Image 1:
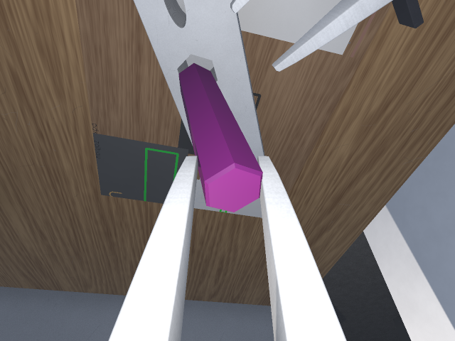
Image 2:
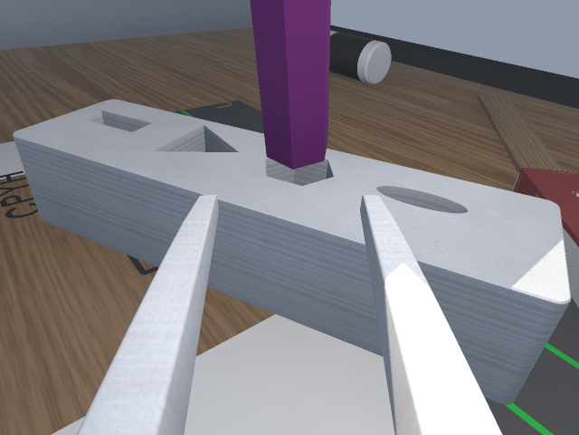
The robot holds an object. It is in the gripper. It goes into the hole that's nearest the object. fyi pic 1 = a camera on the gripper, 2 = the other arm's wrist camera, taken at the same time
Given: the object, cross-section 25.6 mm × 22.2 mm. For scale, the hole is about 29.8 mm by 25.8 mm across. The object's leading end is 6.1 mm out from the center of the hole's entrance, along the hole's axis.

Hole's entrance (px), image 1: (197, 74)
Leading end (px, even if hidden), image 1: (195, 80)
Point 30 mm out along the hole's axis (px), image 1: (193, 94)
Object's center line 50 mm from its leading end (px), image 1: (206, 112)
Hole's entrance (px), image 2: (298, 167)
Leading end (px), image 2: (297, 151)
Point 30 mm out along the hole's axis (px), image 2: (303, 91)
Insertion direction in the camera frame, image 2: [-0.04, 0.84, 0.55]
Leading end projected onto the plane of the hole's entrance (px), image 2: (296, 165)
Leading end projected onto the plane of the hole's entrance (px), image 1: (196, 77)

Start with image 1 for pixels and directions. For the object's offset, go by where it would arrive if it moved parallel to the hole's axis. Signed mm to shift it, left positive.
-0.8 mm

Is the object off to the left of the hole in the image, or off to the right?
It's off to the left.

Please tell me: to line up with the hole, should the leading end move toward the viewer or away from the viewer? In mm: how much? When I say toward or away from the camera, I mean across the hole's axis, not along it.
Toward, 2.2 mm

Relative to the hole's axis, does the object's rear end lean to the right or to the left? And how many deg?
Right, 11°

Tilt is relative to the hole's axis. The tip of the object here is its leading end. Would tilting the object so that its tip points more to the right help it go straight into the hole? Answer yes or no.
yes

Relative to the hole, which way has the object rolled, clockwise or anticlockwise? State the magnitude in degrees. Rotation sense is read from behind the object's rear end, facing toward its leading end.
Clockwise, 13°

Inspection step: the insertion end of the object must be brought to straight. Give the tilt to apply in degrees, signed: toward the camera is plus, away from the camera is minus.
7°

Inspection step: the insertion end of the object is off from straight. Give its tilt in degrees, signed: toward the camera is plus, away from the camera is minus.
-7°
